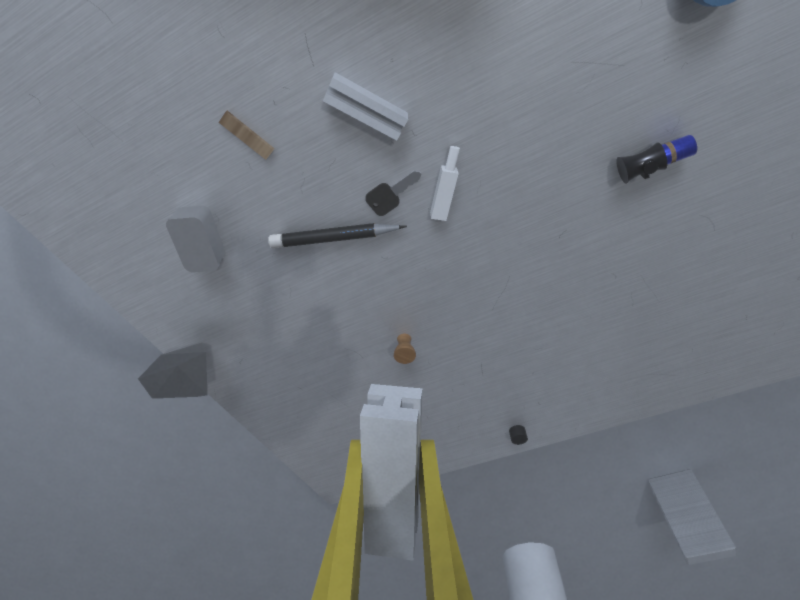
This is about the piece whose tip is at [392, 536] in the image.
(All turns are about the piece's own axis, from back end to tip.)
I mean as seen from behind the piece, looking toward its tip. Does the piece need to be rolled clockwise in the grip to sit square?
no

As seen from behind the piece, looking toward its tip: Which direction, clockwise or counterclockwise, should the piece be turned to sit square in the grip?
counterclockwise

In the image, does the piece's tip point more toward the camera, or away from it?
away

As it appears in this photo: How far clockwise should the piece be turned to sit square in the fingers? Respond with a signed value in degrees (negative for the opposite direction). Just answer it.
-9
